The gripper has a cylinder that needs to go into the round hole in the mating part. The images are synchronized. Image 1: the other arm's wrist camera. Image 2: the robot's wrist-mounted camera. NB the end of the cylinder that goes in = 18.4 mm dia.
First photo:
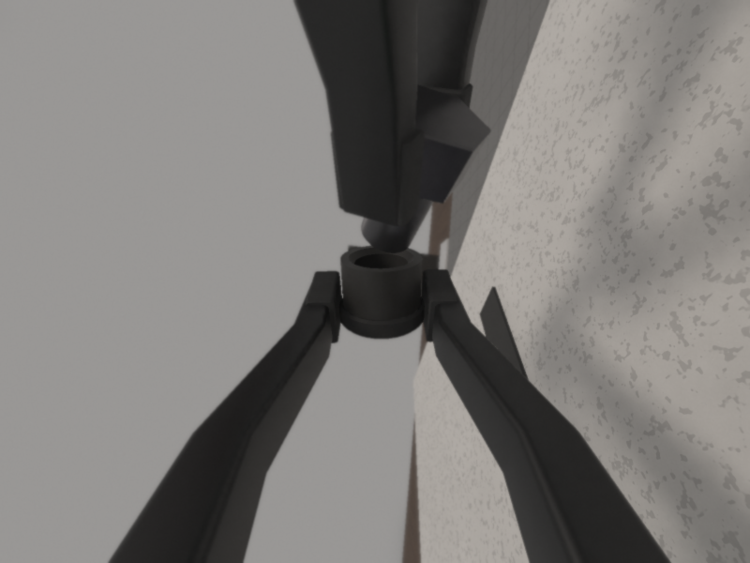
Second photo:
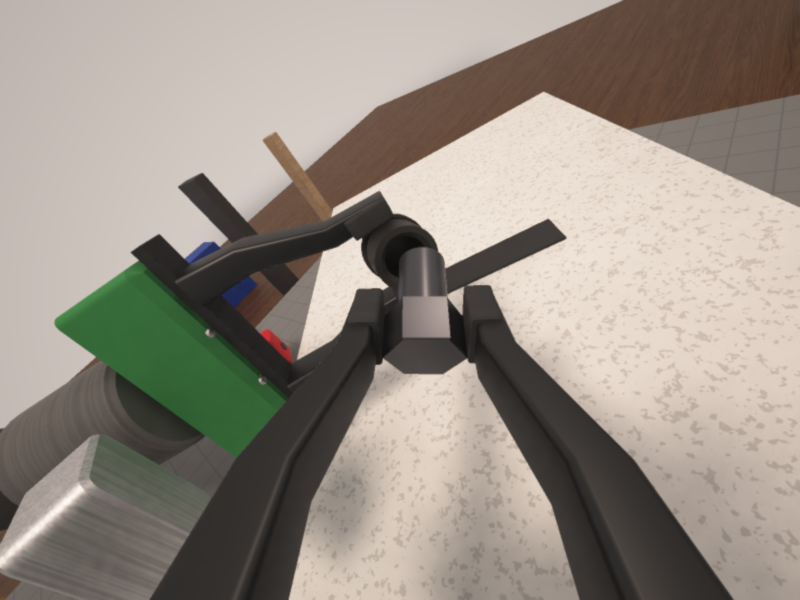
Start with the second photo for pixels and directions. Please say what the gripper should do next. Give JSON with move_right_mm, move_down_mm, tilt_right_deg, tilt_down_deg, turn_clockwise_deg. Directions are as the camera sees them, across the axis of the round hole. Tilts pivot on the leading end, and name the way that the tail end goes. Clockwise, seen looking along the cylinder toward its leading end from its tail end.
{"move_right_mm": -3.7, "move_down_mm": -0.2, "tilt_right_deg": 15, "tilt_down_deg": -31, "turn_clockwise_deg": 0}
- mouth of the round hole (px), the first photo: [381, 256]
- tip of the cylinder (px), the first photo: [386, 232]
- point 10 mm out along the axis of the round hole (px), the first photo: [380, 228]
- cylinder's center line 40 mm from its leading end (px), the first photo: [435, 123]
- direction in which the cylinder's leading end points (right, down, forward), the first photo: [-0.27, 0.57, 0.78]
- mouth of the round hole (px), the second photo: [407, 259]
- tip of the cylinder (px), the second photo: [421, 263]
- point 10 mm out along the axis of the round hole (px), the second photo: [415, 265]
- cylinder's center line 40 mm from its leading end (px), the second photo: [424, 351]
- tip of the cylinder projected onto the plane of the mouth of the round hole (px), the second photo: [415, 258]
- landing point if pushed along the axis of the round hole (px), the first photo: [386, 253]

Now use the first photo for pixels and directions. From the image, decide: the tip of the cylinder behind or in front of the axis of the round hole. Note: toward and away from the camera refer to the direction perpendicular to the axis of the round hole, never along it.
behind

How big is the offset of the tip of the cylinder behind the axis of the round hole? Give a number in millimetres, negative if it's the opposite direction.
3.1
